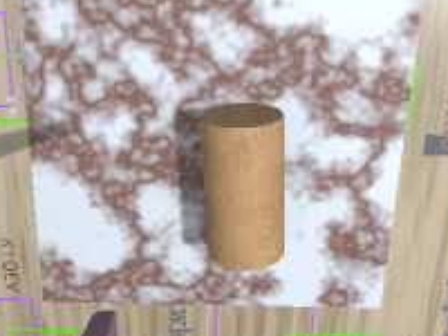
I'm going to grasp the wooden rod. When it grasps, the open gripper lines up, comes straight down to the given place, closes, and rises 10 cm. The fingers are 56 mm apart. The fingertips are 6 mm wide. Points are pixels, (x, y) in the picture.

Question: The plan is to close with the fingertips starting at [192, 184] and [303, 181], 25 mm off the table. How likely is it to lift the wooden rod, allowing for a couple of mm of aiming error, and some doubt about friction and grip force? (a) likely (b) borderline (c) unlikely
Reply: a
